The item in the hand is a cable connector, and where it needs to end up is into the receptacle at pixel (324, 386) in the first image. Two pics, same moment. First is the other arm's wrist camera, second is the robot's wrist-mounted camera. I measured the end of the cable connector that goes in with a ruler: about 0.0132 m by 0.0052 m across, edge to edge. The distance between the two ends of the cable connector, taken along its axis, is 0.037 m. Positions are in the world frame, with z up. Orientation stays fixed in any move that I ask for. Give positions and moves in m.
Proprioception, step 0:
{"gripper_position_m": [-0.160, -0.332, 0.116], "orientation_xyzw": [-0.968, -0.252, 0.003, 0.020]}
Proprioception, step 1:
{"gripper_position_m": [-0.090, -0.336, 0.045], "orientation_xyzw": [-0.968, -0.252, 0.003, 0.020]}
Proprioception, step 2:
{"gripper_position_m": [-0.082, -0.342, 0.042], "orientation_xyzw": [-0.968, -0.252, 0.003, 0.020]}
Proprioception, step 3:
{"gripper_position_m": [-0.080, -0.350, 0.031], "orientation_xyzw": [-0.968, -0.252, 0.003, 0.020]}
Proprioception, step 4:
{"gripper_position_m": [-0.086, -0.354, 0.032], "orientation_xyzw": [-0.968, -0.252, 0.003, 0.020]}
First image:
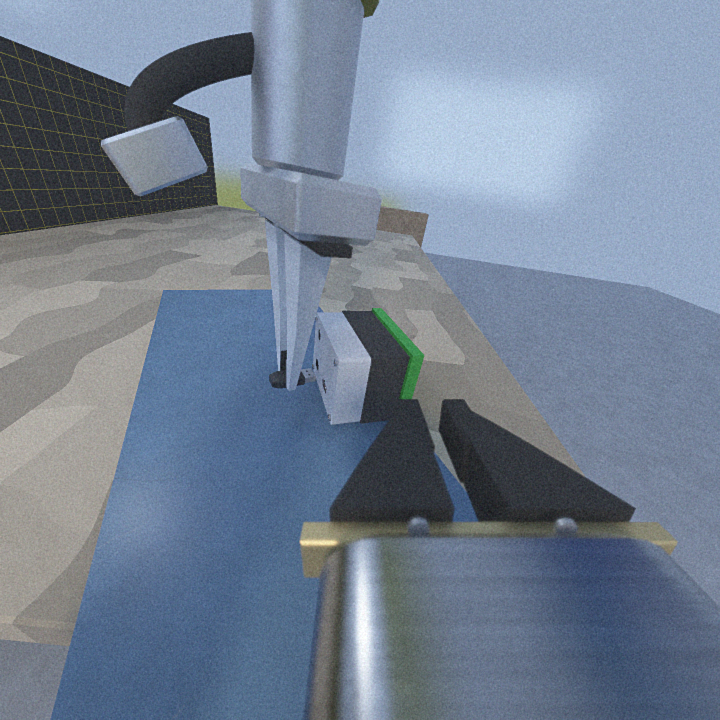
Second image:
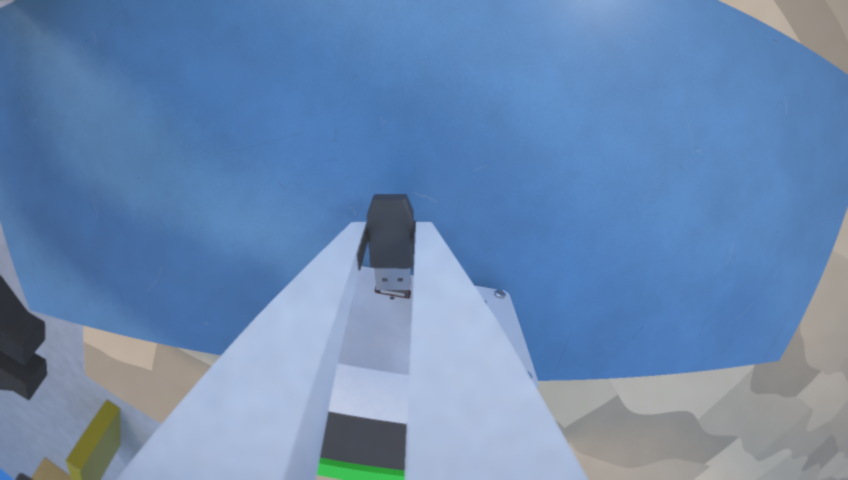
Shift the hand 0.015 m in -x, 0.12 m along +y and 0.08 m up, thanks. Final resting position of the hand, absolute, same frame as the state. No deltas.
[-0.101, -0.234, 0.112]
